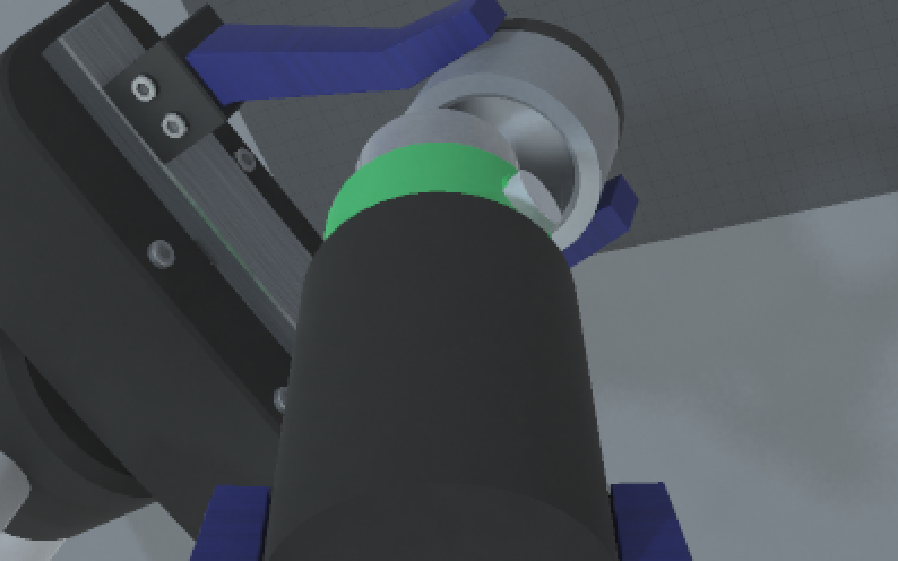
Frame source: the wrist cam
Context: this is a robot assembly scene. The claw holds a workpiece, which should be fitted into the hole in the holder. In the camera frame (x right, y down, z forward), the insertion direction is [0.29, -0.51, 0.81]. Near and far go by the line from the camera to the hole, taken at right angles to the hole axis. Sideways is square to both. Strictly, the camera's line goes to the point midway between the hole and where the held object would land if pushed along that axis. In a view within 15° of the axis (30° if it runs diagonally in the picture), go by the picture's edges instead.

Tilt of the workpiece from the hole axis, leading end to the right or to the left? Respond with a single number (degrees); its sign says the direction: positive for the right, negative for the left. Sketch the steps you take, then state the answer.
Leading end at (437, 178)
50 mm back along its center line: (439, 415)
If it were straight, that would be at (306, 395)
The difference has a component of 125.0 px to the right
At about 9.33 px/mm, that's 125.0 / 9.33 = 13.4 mm
Its tail end leans asin(13.4 / 50) = 16° that way, so its leading end points to the left
=> -16
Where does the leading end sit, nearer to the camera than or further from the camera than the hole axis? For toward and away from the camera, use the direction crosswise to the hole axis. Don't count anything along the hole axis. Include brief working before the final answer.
Leading end at (437, 178), hole at (494, 172)
Gap along the axis ≈ 10.2 mm
Pushed straight in, it lands at (457, 146)
Its miss has a component of 4.9 px nearer to the camera
Scale that way ≈ 5.78 px/mm
Offset = 4.9 / 5.78 = 0.8 mm
=> nearer
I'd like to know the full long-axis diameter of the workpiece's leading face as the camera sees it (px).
156 px
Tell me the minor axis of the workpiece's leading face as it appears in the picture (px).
134 px
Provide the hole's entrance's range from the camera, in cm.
18.0 cm
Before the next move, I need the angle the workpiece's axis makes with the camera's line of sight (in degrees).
30°
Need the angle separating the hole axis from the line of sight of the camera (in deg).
32°
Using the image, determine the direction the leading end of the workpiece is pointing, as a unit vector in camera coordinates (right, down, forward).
[0.01, -0.55, 0.83]
